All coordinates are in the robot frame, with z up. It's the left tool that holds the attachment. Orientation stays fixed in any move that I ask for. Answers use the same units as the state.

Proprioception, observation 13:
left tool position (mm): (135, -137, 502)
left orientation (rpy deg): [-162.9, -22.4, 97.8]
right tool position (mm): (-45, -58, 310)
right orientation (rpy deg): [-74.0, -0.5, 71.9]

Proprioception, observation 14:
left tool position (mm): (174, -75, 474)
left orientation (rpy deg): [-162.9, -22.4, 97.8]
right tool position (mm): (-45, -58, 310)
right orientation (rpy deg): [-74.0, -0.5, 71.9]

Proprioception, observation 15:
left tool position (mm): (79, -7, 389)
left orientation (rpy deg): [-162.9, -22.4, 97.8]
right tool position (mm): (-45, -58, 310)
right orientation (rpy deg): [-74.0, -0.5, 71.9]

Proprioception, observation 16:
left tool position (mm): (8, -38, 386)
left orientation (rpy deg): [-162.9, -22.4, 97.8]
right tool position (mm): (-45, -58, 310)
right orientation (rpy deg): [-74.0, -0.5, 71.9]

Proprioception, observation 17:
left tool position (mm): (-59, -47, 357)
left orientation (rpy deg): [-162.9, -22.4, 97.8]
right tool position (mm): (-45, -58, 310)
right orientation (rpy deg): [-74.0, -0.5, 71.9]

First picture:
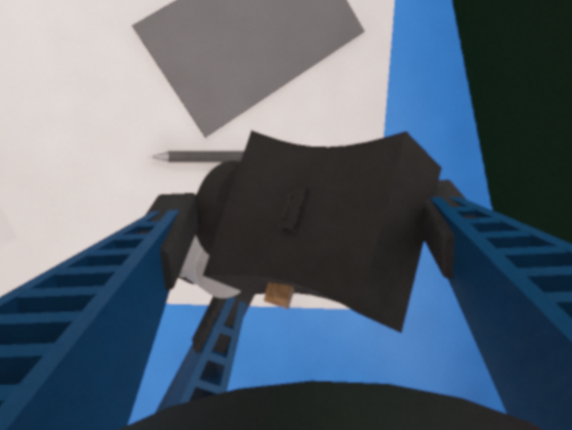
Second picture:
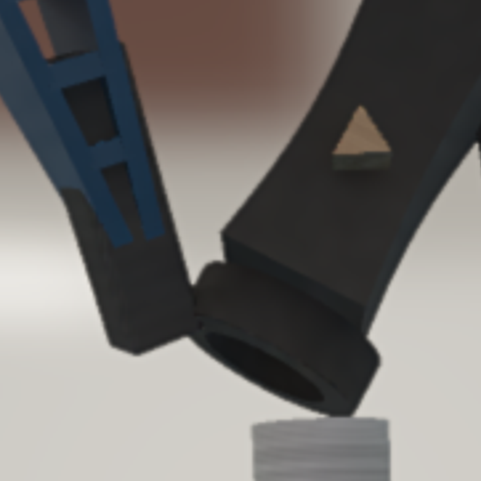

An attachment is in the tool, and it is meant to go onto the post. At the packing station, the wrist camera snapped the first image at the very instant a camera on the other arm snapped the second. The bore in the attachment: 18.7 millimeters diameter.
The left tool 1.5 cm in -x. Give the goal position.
(-74, -47, 357)
